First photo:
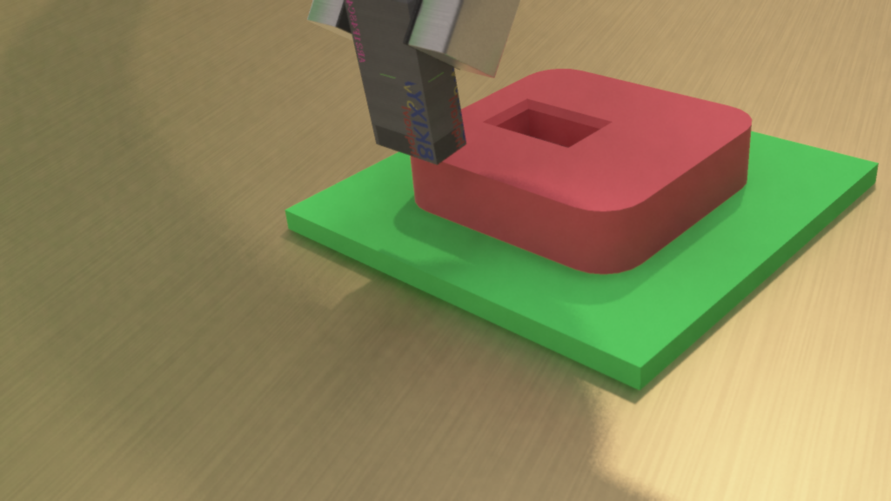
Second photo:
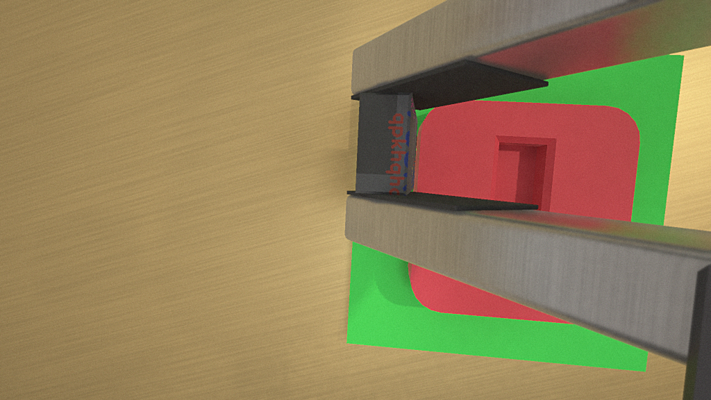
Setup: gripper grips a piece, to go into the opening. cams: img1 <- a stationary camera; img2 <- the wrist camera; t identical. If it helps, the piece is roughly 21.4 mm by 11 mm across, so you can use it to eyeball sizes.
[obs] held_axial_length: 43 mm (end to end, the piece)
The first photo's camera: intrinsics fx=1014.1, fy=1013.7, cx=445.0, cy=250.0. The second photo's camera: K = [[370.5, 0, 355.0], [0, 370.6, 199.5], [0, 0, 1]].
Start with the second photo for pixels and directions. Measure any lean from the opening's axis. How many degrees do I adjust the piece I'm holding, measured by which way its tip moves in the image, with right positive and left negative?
-6.4°
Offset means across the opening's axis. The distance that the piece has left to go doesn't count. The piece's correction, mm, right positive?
41.4 mm
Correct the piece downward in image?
Yes
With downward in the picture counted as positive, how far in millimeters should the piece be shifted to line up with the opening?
+9.0 mm
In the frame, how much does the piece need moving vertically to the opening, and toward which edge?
9.0 mm, toward the bottom edge
